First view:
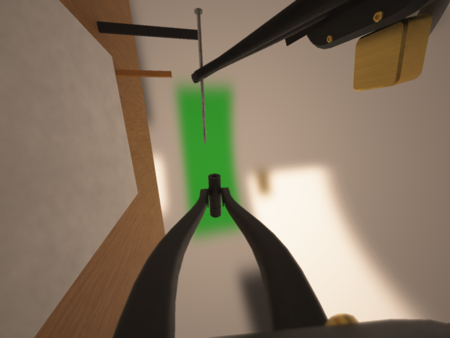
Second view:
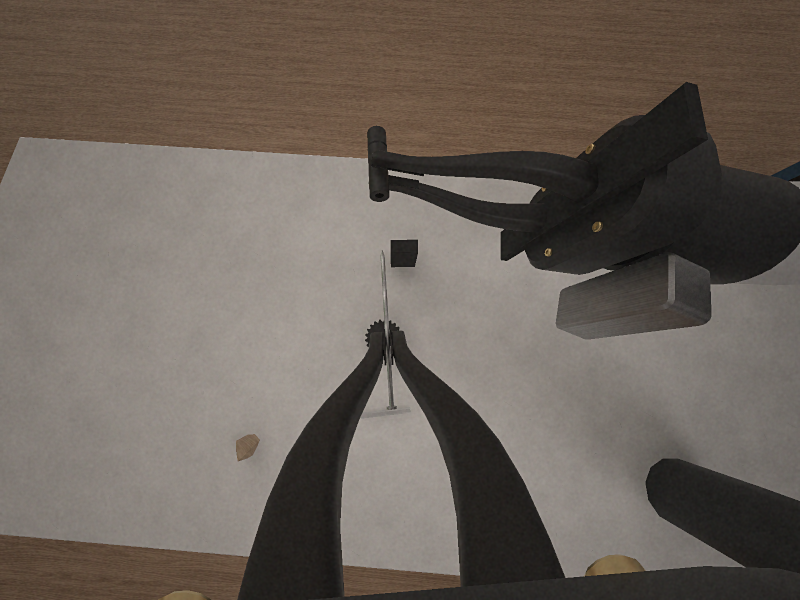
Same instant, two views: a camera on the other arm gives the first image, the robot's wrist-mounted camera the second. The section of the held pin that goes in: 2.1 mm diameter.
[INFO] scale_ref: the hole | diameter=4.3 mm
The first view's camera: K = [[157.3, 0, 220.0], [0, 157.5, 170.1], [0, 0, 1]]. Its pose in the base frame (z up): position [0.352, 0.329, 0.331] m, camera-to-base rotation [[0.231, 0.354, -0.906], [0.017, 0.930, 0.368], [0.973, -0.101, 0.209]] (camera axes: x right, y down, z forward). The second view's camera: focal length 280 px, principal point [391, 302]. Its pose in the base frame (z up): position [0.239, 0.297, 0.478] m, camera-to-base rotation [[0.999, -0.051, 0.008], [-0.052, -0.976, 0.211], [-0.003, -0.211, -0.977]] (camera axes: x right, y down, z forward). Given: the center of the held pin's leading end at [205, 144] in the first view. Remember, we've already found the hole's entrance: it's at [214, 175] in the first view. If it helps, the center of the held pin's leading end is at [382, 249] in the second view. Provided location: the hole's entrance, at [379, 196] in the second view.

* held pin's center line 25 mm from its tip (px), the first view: [203, 107]
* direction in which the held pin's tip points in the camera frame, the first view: [0.02, 0.93, 0.38]
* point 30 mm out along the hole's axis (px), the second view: [382, 252]
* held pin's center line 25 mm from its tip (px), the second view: [385, 298]
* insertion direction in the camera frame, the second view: [-0.05, -0.98, 0.21]
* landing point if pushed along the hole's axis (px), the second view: [379, 202]
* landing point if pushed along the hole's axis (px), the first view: [207, 176]
